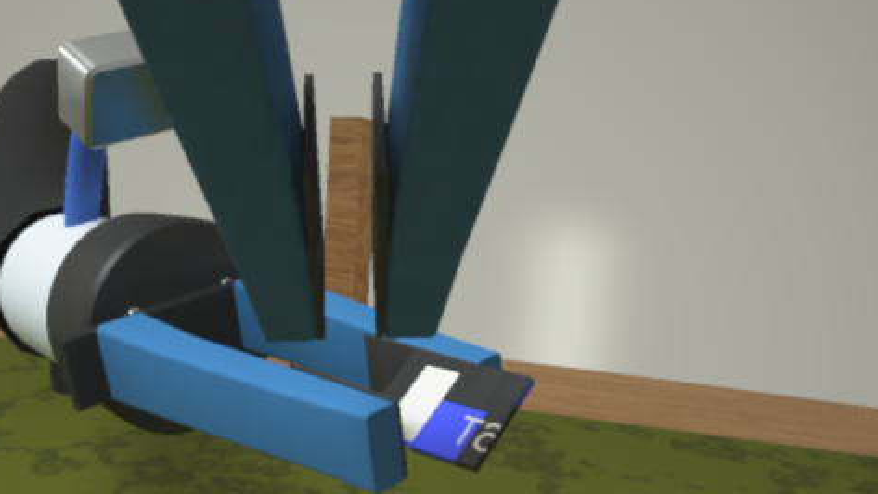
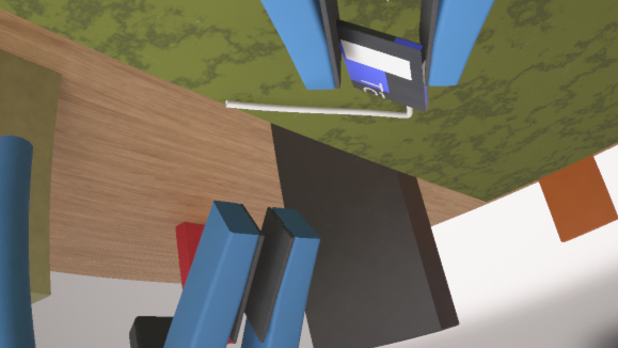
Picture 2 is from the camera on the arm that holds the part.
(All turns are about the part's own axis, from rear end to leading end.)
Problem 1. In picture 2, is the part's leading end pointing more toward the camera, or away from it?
Away

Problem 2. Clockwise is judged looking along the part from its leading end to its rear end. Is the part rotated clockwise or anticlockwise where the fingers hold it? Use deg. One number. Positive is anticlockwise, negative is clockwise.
26.6

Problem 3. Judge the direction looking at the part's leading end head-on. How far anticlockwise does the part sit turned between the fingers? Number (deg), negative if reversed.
26.6

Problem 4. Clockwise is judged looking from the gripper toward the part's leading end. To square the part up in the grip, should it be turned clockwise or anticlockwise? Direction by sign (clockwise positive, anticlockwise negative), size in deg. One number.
-26.6
